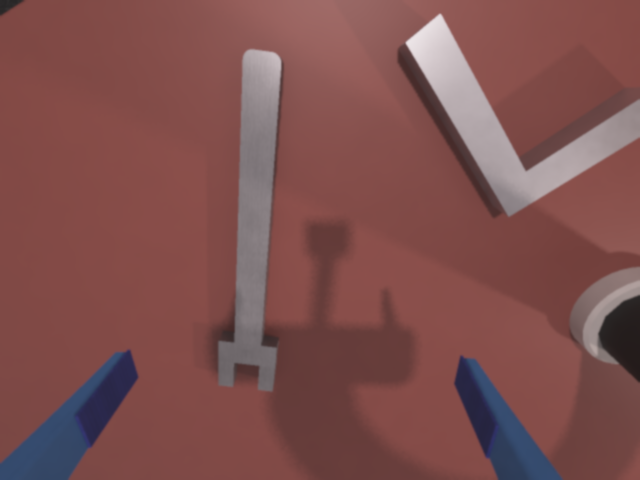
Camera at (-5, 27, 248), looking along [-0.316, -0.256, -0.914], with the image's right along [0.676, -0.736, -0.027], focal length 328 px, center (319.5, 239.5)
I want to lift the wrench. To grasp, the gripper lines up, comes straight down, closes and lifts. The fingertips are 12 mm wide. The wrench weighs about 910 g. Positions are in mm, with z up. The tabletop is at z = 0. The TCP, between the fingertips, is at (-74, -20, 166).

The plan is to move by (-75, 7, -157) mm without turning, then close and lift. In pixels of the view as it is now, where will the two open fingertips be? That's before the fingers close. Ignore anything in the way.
(184, 268) and (311, 269)

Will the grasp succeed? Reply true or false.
true

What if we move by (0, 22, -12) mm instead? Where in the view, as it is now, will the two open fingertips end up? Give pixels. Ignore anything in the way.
(98, 303) and (403, 308)

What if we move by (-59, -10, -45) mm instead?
(142, 371) and (346, 375)
